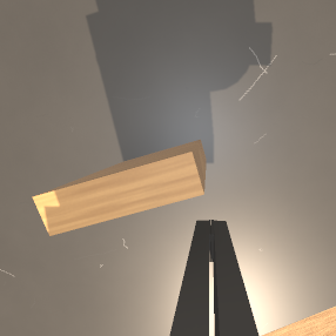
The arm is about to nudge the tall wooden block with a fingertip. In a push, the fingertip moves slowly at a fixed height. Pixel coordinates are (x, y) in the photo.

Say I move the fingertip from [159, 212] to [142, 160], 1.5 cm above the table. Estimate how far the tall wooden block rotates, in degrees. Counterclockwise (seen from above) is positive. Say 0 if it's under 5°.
-39
